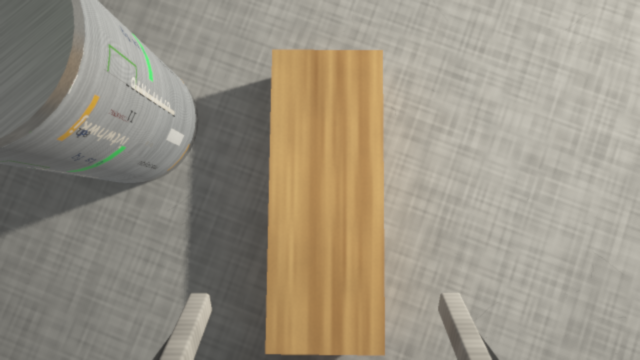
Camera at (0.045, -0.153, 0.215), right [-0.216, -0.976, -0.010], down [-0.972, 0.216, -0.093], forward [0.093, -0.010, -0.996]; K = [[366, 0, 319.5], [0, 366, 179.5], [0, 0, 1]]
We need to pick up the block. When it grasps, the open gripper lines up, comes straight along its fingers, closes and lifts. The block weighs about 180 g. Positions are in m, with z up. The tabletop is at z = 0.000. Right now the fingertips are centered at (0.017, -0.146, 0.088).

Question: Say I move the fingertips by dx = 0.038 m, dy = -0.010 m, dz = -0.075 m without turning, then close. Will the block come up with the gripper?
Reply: Yes.
